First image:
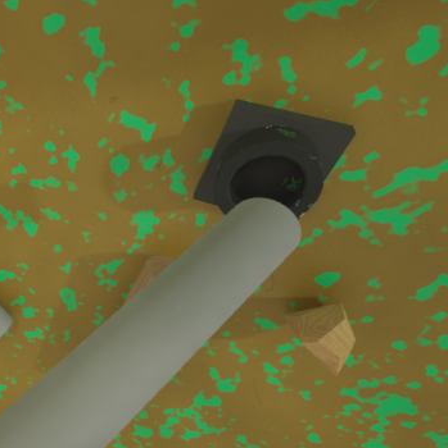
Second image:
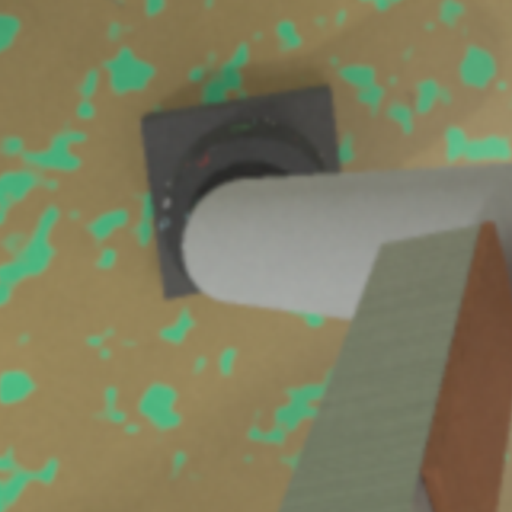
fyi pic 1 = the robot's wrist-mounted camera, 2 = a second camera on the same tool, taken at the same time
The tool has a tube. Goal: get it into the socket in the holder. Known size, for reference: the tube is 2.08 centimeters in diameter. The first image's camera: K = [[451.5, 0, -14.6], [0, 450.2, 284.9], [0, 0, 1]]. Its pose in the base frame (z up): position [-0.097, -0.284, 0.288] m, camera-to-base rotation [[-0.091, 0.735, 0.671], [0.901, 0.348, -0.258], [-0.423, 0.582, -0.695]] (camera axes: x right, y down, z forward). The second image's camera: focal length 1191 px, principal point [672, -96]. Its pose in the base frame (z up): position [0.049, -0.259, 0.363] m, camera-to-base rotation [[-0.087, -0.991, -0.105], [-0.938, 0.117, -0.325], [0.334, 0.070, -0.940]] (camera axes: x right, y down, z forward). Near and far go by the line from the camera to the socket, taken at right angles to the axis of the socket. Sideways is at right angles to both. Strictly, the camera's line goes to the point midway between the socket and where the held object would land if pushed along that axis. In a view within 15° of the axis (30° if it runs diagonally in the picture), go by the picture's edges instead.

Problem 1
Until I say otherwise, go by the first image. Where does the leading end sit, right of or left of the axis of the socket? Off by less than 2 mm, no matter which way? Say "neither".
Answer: neither

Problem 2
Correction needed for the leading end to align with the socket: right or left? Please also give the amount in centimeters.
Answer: Right, 0.09 cm

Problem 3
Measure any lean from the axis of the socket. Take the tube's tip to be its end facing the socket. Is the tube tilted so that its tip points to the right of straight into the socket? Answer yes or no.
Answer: yes

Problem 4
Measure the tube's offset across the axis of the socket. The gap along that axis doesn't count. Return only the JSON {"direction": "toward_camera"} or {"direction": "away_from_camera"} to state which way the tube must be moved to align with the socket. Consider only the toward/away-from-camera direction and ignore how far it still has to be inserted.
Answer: {"direction": "toward_camera"}

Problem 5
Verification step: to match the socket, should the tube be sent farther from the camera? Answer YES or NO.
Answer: NO

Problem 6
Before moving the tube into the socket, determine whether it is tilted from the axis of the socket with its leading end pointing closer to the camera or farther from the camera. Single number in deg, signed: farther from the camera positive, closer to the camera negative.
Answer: -1

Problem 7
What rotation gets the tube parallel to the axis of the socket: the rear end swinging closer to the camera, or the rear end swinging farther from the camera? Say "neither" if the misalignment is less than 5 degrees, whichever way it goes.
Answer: neither
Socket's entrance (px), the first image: [265, 187]
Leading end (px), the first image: [263, 228]
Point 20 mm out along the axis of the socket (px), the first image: [266, 215]
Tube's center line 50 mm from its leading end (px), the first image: [165, 321]
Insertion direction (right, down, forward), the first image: [0.42, -0.58, 0.69]
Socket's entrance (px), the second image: [249, 217]
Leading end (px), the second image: [243, 240]
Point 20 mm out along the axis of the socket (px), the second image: [249, 253]
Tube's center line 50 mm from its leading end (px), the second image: [374, 244]
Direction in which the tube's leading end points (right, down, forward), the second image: [-0.64, 0.20, 0.74]
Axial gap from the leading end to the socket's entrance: 2.20 cm
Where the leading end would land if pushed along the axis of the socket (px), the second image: [244, 201]
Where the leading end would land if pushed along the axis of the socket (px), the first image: [263, 196]

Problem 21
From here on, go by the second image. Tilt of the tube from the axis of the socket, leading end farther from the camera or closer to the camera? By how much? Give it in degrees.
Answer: Farther, 16 degrees

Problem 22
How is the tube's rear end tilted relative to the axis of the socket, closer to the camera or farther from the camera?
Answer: Closer

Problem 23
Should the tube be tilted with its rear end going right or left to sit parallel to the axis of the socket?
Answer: Left
